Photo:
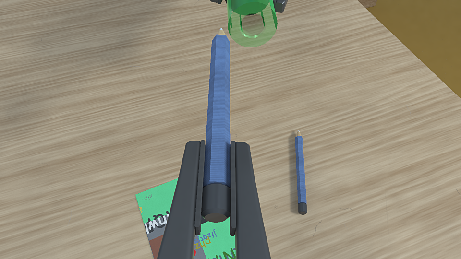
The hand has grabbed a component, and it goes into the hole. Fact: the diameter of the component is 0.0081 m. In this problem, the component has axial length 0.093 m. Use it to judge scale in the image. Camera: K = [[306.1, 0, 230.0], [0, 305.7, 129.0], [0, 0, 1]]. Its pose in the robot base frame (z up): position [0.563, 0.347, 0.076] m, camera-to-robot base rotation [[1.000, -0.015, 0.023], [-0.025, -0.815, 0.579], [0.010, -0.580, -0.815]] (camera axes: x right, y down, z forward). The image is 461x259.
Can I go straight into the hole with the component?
Not yet. Shift the component 15 mm right. Then push it straight in.
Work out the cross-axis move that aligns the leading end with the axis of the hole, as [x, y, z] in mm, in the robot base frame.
[14.7, 0.1, 1.3]
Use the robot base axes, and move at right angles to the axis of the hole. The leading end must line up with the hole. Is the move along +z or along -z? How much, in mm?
+z, 1 mm
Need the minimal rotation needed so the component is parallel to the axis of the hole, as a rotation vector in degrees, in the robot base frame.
[-1, 0, 1]
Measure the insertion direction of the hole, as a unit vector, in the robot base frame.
[0.00, 1.00, -0.09]
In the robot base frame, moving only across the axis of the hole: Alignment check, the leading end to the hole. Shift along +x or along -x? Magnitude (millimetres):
+x, 15 mm
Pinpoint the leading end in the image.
(221, 28)
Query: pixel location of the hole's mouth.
(252, 26)
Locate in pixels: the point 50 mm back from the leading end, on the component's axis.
(218, 105)
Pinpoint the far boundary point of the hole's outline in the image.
(252, 36)
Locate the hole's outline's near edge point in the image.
(252, 14)
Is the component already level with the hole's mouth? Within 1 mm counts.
Yes
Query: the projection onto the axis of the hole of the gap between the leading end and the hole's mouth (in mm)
0 mm
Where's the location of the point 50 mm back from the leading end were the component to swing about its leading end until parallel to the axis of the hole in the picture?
(222, 103)
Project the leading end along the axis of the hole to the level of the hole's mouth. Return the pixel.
(221, 28)
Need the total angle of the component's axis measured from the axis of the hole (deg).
1.5°
